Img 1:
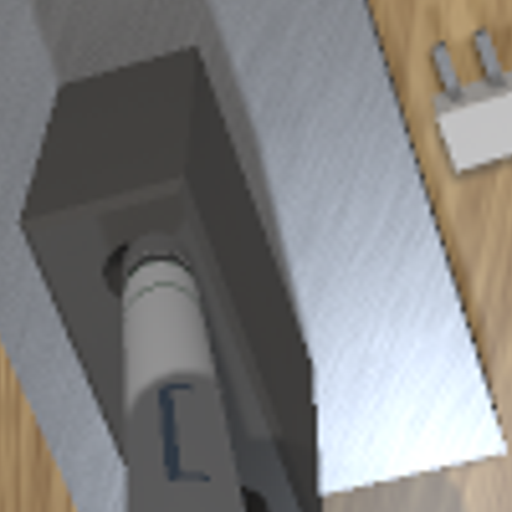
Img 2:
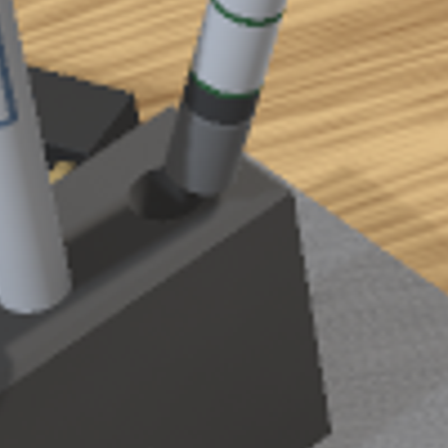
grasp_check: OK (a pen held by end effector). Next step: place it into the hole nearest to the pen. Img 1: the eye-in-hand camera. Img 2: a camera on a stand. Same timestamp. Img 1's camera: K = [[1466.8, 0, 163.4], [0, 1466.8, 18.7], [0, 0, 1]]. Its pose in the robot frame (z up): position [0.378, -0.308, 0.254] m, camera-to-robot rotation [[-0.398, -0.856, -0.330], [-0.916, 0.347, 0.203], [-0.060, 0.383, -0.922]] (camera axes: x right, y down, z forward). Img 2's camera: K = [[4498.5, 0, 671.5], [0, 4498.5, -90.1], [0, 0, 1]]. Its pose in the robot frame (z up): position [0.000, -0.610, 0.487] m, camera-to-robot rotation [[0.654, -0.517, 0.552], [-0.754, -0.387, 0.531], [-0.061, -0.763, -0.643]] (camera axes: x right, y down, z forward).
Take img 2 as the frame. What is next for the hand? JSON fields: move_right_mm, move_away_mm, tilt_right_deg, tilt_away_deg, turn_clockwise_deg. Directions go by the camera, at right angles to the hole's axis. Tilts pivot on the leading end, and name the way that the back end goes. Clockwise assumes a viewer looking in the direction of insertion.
{"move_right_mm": -4.6, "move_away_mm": 1.9, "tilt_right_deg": -19, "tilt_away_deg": 1, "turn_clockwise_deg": 0}
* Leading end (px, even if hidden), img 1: [157, 265]
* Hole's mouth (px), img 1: [139, 273]
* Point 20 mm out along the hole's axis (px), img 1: [128, 352]
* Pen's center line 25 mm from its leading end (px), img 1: [162, 310]
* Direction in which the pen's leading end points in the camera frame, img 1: [-0.03, -0.07, 1.00]
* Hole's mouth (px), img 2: [167, 193]
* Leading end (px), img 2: [198, 174]
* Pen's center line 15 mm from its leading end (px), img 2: [221, 91]
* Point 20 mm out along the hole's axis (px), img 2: [147, 84]
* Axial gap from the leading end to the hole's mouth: 4.0 mm
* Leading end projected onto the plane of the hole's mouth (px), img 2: [202, 196]
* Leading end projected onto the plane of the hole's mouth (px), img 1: [159, 250]
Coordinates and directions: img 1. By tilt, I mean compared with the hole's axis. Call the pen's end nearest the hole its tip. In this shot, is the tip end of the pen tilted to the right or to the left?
It's tilted to the left.
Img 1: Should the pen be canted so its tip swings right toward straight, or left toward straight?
Right
